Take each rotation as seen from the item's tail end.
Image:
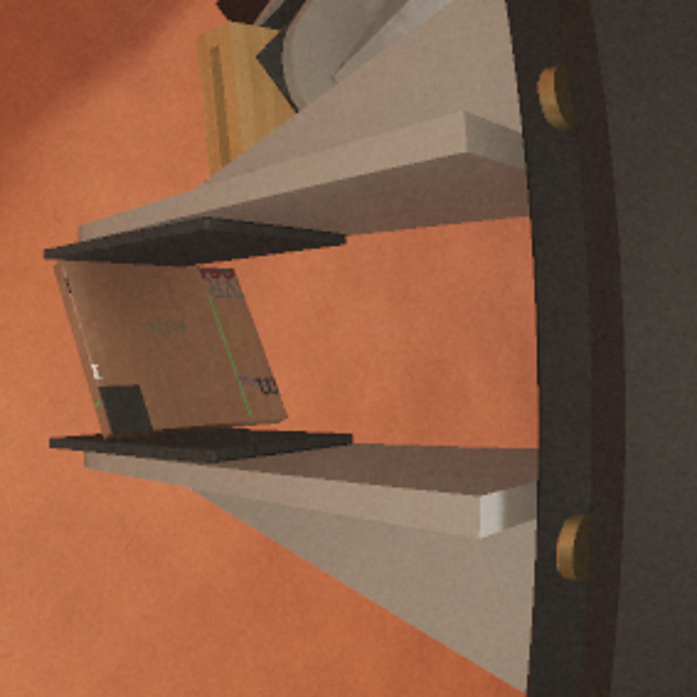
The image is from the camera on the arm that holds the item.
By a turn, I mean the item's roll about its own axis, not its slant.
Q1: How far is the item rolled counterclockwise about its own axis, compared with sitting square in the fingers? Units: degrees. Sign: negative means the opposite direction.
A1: 24
